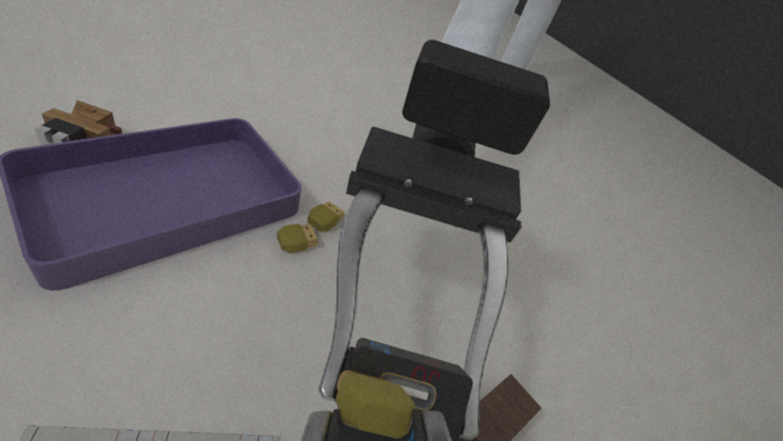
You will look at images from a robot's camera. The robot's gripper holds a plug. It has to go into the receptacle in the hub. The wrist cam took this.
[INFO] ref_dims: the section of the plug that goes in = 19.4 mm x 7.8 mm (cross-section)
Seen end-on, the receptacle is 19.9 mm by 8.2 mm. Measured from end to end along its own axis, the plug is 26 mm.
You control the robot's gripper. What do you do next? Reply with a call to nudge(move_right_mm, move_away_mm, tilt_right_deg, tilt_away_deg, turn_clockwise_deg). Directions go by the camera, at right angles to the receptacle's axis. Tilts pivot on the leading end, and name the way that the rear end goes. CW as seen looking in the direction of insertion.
nudge(13.7, 5.3, -10, -5, -2)
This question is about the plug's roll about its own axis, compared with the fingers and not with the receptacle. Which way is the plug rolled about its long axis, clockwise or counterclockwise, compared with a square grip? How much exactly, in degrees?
Clockwise, 18.1°
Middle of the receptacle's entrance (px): [406, 391]
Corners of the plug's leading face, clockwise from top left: [342, 368], [394, 382], [388, 404], [334, 391]
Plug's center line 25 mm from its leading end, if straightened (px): [365, 414]
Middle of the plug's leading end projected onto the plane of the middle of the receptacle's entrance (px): [365, 383]
